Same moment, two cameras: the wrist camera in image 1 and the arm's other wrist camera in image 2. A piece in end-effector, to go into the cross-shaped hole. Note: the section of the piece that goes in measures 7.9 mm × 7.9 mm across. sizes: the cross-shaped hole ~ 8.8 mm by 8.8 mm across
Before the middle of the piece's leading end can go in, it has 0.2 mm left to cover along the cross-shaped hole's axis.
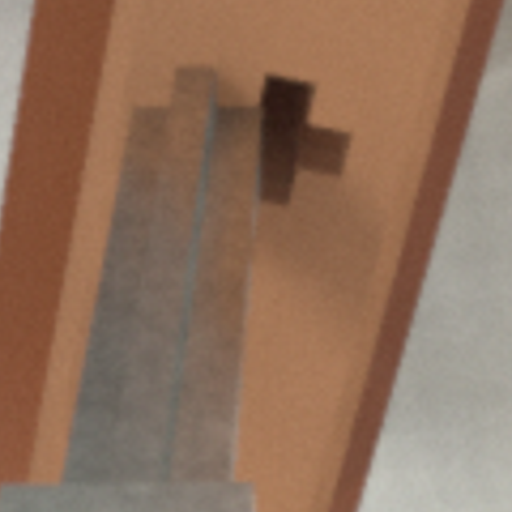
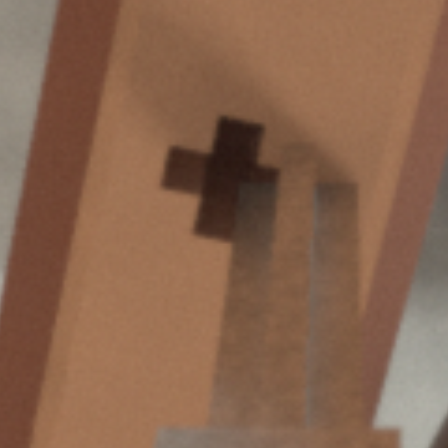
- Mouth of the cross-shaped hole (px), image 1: (277, 141)
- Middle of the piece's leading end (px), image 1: (198, 124)
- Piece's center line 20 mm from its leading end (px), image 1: (174, 297)
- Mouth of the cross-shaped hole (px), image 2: (228, 180)
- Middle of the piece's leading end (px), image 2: (299, 199)
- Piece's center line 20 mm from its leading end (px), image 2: (292, 321)
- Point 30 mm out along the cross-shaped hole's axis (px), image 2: (198, 372)
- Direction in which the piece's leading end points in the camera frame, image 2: [0.00, -0.33, 0.94]
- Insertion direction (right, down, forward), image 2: [0.00, -0.32, 0.95]
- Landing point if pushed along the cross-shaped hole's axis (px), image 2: (299, 198)
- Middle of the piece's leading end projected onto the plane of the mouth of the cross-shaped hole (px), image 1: (198, 122)
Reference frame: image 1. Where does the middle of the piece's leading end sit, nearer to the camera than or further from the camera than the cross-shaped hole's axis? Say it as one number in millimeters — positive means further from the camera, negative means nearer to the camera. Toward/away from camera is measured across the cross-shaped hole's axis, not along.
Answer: -0.6
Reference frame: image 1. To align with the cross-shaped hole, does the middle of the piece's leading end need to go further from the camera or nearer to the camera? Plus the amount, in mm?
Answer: 0.6 mm further
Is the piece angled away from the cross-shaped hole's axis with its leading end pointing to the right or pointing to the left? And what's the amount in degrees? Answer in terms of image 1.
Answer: 0°
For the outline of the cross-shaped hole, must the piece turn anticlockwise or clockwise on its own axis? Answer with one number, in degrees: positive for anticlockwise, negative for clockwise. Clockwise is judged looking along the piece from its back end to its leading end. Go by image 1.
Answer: -13
